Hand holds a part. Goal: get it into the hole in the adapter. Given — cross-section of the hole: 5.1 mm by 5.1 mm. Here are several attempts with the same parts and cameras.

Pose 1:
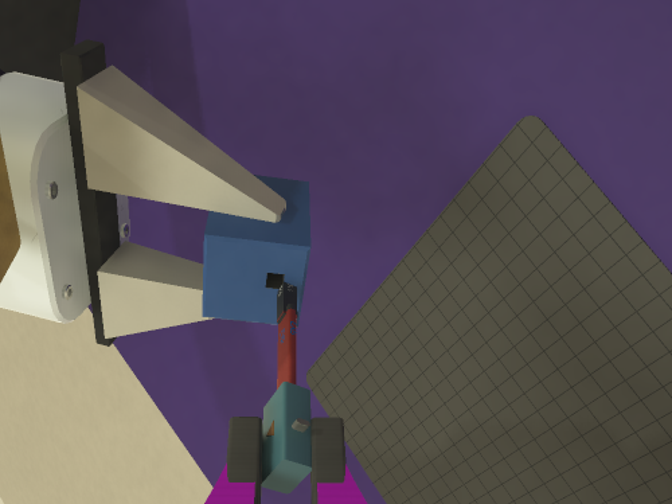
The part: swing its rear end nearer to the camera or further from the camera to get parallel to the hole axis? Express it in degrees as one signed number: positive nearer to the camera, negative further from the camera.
7
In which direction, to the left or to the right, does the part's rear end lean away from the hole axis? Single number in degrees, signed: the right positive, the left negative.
1
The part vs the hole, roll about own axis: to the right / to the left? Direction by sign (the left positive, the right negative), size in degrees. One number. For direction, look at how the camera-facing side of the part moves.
-20

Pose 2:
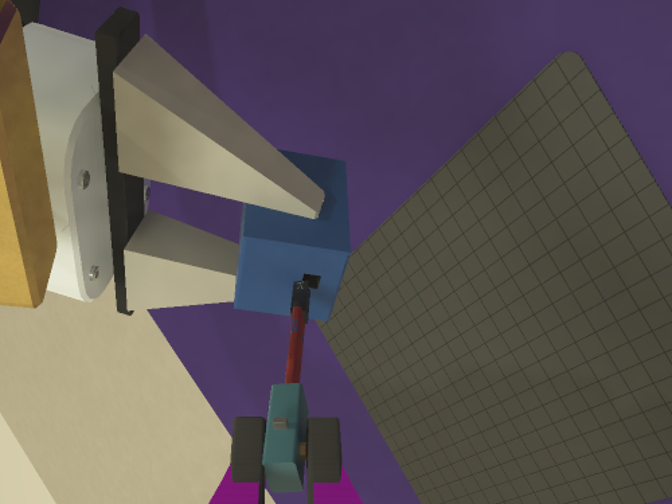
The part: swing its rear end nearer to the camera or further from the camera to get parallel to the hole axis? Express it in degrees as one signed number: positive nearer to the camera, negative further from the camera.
-3
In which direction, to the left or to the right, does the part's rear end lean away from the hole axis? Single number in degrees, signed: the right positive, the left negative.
-4

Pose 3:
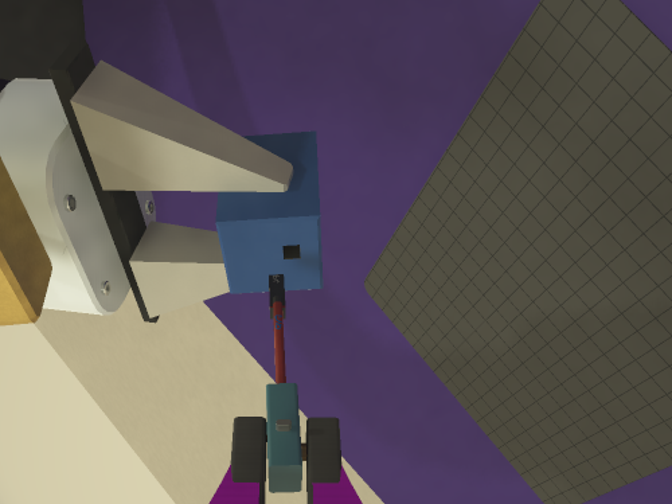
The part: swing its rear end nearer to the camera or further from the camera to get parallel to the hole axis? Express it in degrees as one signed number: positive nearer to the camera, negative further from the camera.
0
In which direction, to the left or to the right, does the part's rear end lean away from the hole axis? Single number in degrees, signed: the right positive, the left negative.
2
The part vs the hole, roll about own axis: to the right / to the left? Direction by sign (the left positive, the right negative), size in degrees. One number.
-5

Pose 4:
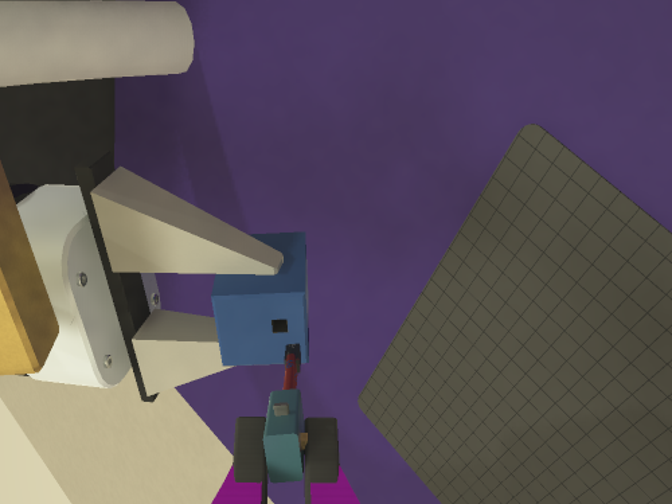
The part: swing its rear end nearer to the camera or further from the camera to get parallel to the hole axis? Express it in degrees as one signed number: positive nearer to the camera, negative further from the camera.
-14
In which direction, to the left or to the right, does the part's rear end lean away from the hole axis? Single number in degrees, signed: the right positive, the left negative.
-2

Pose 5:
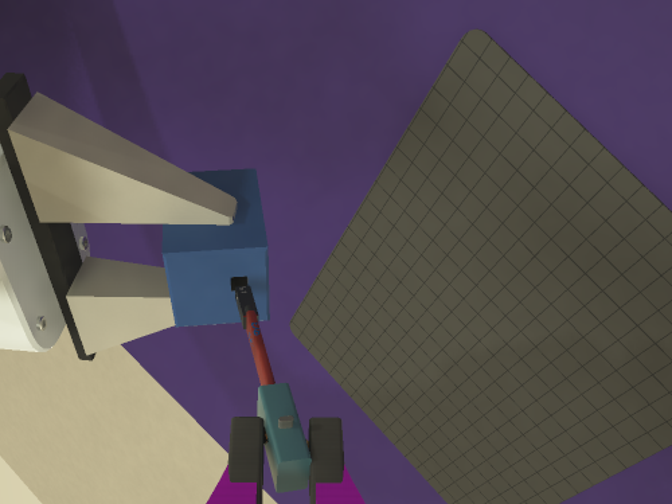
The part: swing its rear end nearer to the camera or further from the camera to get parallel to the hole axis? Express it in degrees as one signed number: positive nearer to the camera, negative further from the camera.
0
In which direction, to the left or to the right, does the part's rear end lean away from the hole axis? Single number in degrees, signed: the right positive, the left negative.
6
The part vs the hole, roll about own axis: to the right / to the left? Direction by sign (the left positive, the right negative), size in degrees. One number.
-3
